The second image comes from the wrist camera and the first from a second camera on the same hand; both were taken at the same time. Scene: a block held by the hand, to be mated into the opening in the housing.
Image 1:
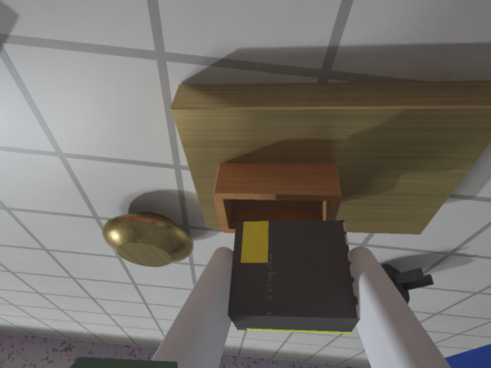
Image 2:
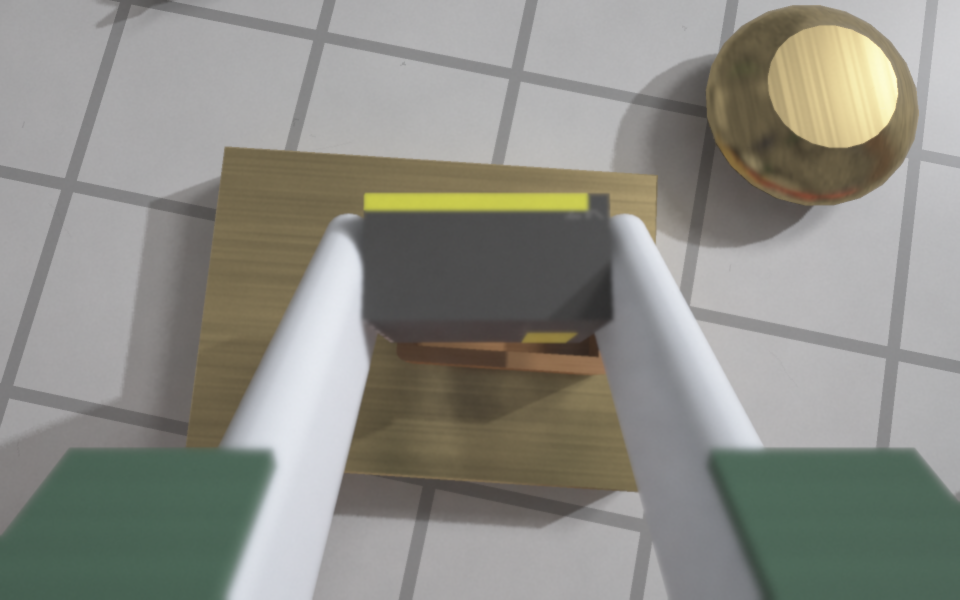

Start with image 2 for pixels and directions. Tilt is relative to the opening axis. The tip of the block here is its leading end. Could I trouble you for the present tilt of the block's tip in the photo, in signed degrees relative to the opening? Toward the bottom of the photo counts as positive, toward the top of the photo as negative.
+2°
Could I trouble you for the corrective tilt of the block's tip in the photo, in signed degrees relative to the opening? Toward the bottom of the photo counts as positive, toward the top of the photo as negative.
-2°
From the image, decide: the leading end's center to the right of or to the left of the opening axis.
Left
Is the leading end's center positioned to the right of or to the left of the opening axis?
Left
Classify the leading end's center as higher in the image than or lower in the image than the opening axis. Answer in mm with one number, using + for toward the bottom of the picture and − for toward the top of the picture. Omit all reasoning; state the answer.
-0.4
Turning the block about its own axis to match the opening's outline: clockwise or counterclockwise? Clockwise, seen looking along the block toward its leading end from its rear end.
Clockwise
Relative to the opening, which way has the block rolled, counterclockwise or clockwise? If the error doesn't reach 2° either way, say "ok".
Counterclockwise
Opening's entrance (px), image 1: [275, 216]
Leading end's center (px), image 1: [289, 234]
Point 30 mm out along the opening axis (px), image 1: [274, 294]
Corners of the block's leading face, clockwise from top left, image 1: [236, 221], [344, 220], [338, 245], [243, 246]
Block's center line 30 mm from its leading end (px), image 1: [292, 321]
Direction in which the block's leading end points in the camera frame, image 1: [0.06, -0.79, 0.61]
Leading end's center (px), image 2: [485, 293]
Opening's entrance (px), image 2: [509, 301]
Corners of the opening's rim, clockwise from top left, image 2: [421, 246], [602, 258], [598, 357], [413, 345]
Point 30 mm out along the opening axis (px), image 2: [519, 275]
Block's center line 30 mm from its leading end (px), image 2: [487, 257]
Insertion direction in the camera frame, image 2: [-0.01, 0.14, 0.99]
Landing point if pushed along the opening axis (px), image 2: [484, 299]
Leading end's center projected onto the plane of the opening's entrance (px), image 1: [289, 216]
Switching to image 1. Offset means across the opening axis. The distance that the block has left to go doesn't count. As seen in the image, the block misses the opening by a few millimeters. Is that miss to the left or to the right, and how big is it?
To the right, 5.1 mm
